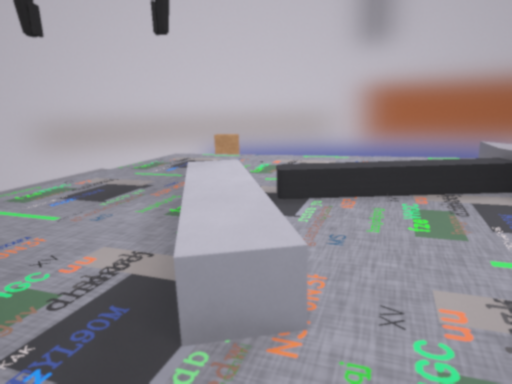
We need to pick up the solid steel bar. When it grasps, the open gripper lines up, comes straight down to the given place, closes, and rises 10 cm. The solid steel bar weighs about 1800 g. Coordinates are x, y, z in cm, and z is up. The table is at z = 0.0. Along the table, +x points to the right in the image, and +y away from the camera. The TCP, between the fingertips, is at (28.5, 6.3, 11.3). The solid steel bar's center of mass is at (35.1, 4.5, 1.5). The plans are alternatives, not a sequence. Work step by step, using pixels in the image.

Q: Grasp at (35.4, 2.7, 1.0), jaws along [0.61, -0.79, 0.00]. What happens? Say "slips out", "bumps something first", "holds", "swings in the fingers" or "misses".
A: Open fingertips: (198, 215) and (262, 244)
Their height above the table: 1.0 cm
Way in: a finger hits the solid steel bar at (268, 202).
Answer: bumps something first

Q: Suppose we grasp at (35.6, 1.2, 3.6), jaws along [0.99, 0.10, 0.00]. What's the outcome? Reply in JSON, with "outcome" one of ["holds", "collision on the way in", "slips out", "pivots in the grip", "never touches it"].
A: Open fingertips: (159, 189) and (290, 182)
Their height above the table: 3.6 cm
Way in: clear.
Between the pads: nothing. They close 0.7 cm short of it.
Answer: {"outcome": "never touches it"}
